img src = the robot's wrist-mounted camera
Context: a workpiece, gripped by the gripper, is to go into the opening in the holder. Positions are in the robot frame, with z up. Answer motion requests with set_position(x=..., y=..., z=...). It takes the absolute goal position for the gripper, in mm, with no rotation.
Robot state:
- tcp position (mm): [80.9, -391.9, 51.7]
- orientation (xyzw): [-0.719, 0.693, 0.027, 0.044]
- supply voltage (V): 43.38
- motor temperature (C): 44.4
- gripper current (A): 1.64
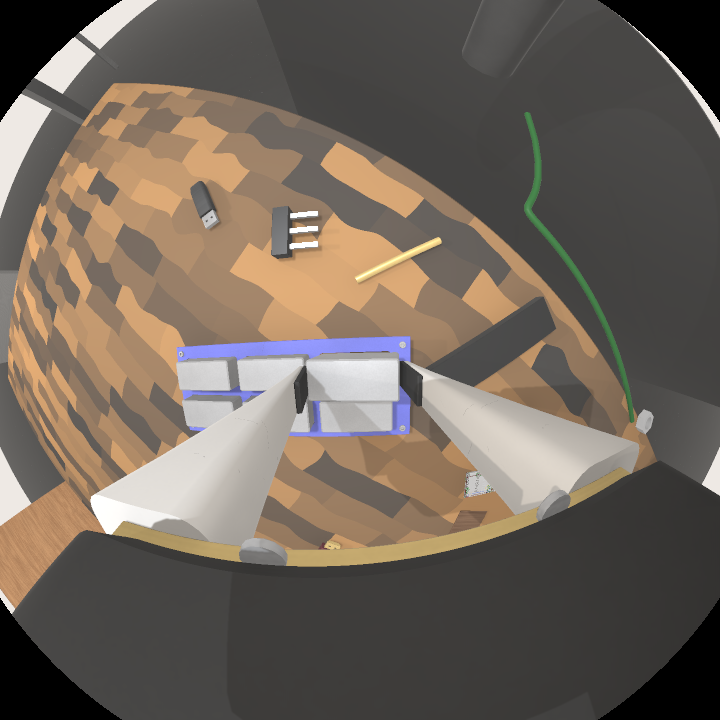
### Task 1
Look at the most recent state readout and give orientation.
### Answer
[-0.719, 0.693, 0.027, 0.044]
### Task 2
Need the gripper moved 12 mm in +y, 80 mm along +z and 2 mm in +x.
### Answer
set_position(x=82.9, y=-379.9, z=131.7)
